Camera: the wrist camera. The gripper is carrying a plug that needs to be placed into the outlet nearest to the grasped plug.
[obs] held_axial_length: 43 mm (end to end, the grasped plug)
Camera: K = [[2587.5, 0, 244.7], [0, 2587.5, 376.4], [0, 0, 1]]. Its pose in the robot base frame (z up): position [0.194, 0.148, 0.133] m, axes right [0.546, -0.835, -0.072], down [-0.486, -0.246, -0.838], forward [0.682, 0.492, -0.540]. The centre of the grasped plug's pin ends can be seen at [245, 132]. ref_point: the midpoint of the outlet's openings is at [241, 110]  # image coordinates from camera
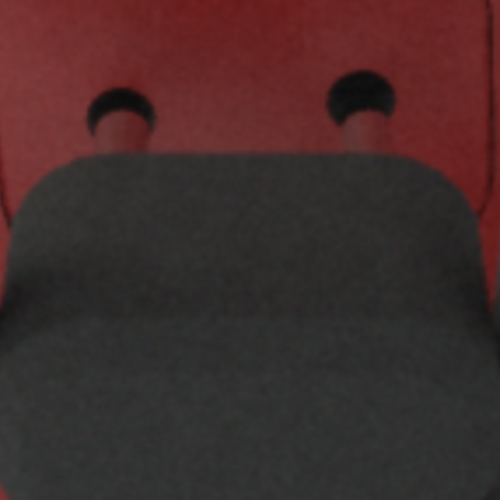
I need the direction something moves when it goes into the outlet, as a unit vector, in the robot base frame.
[0.83, 0.56, 0.00]

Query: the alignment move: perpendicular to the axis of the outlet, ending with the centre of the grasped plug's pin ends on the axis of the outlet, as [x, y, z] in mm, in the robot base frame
[-0.1, 0.2, 0.1]

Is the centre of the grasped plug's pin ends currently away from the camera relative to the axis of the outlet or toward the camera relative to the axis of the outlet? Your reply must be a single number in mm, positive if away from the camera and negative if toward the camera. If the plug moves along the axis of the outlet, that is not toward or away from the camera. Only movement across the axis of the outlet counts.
0.1

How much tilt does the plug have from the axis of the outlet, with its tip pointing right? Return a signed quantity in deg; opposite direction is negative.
1

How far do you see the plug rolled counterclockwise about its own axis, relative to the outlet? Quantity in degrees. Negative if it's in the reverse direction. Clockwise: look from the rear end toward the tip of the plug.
-4

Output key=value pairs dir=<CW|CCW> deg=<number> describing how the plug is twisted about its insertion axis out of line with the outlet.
dir=CW deg=4

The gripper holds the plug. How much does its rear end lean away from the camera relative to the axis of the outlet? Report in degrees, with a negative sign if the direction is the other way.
1

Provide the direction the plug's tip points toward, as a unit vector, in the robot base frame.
[0.84, 0.55, 0.01]
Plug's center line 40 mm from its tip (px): [245, 425]
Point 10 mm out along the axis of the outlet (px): [243, 170]
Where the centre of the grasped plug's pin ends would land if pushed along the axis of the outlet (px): [244, 111]
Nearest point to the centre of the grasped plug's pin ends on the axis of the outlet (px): [241, 131]
